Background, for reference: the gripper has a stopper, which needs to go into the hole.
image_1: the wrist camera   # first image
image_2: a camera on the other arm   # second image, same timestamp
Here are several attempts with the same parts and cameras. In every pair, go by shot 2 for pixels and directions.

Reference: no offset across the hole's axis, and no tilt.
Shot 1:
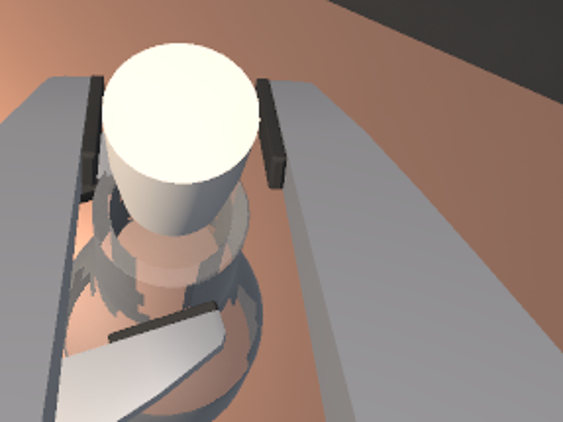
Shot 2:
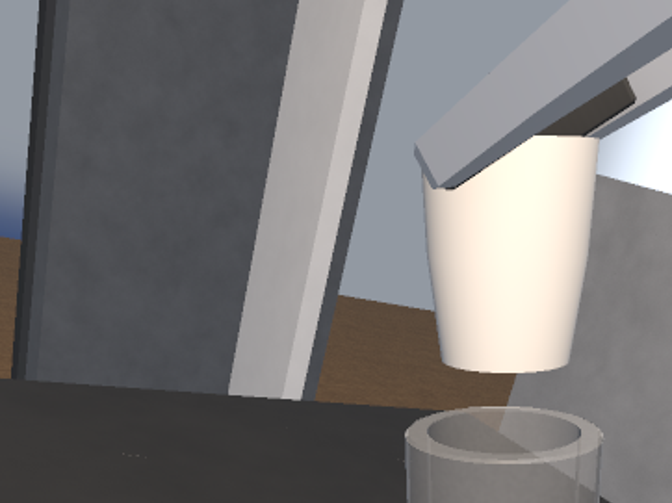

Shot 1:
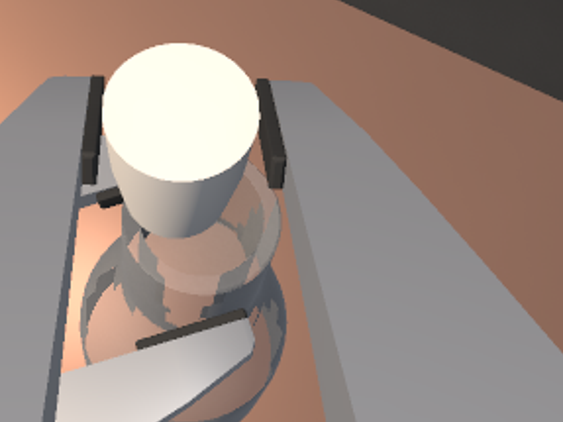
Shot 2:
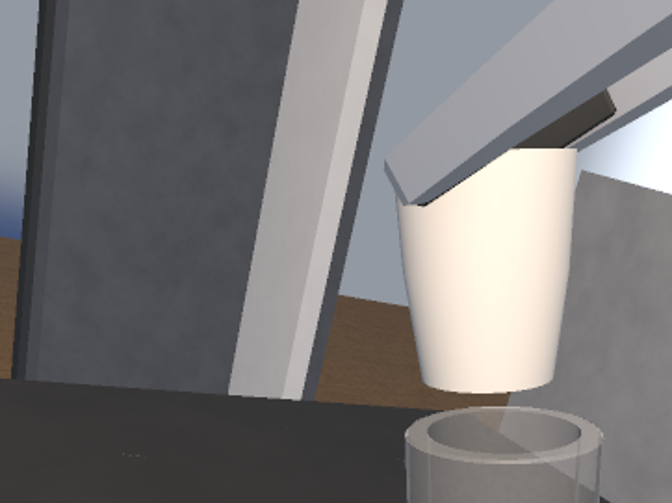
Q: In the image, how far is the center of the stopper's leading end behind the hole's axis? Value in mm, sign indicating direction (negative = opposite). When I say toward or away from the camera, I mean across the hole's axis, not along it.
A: -4

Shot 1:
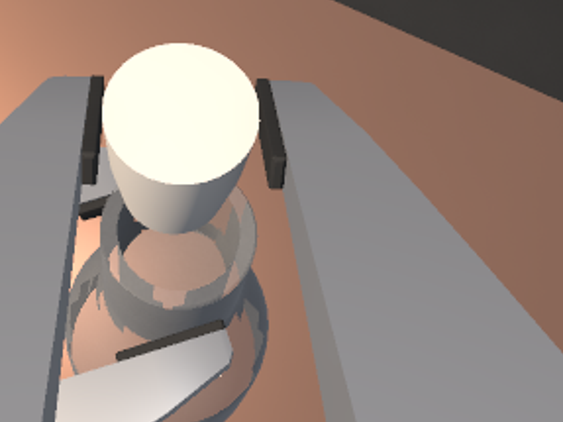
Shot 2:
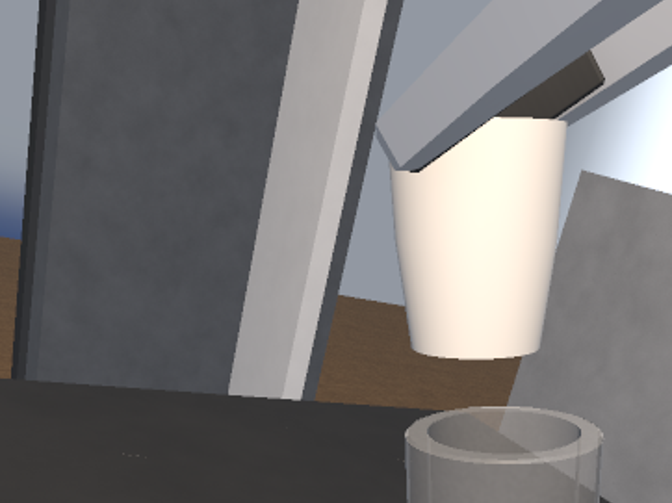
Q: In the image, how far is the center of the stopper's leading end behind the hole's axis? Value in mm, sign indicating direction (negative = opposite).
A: 0

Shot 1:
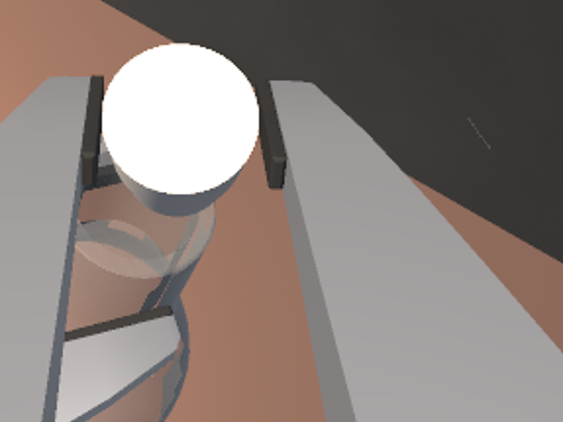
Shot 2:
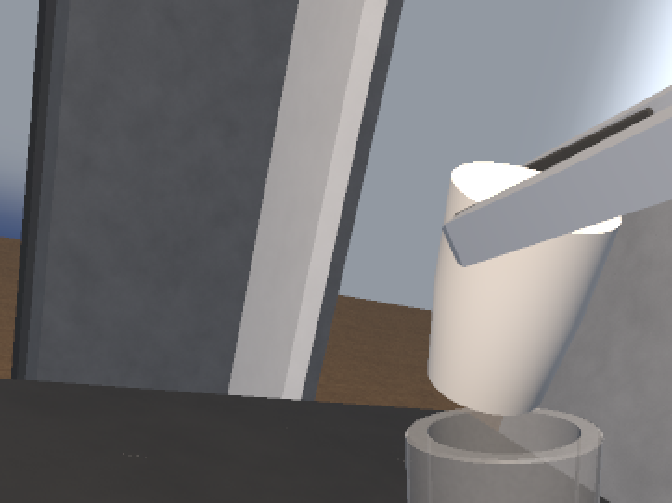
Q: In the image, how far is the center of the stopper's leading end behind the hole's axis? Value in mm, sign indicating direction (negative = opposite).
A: 6

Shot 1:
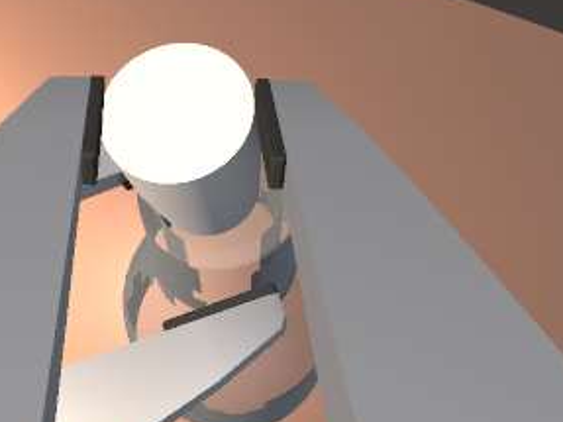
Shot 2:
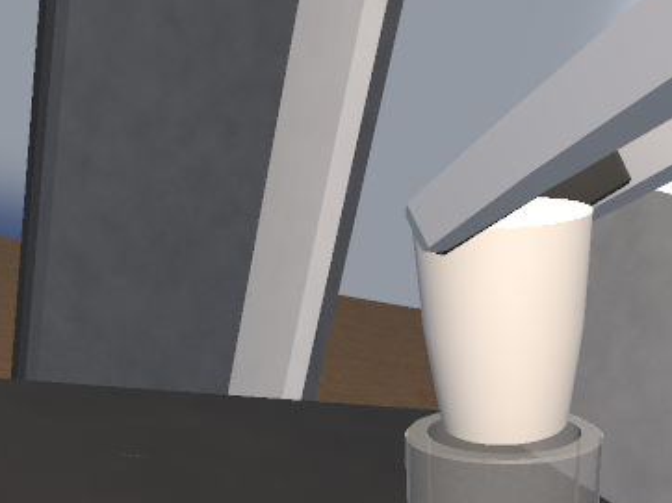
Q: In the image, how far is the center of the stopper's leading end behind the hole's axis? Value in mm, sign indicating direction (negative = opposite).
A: -2

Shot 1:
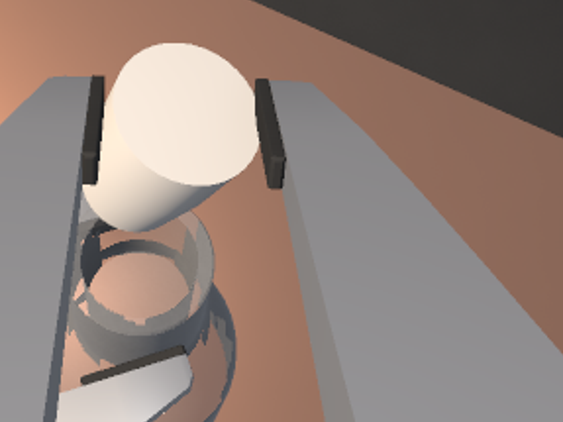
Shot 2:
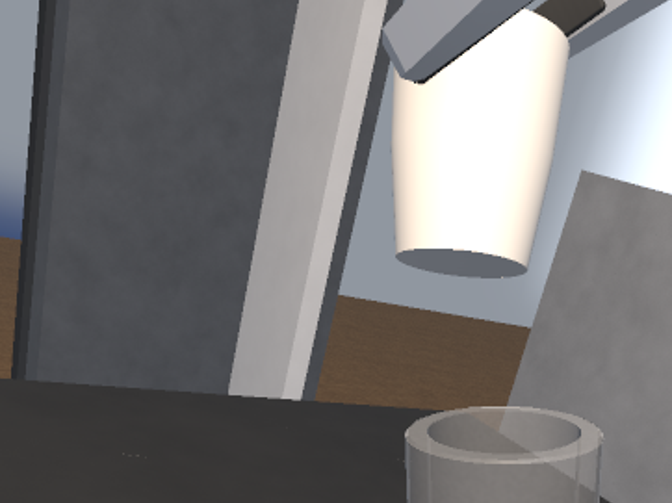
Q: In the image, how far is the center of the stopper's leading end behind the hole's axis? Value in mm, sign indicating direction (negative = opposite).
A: 0
